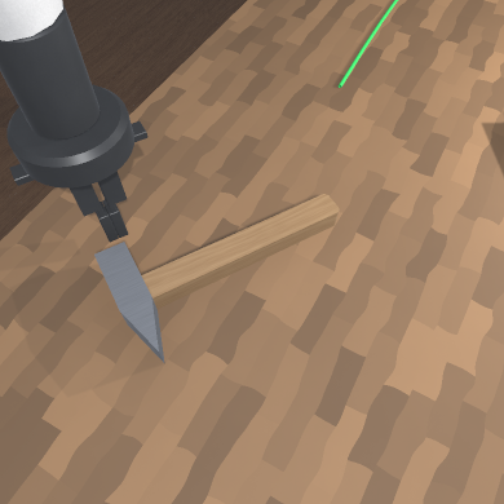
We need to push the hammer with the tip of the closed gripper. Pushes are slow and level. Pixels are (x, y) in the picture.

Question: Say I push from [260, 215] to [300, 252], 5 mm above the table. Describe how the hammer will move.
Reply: It slides, and turns clockwise by about 20° (seen from above).
